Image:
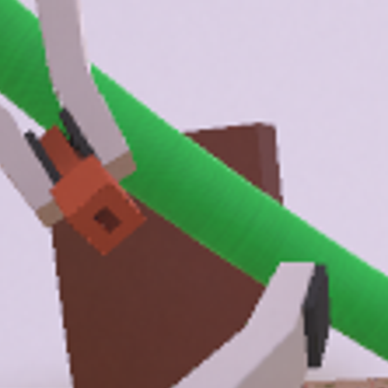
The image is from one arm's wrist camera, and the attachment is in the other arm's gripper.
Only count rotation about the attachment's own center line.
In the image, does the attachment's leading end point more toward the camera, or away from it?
Toward
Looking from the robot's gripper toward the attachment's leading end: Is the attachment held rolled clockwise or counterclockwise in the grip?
Clockwise
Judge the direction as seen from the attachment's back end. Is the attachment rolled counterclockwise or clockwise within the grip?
Clockwise
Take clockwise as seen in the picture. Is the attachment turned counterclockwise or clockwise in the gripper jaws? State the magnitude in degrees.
10 degrees counterclockwise
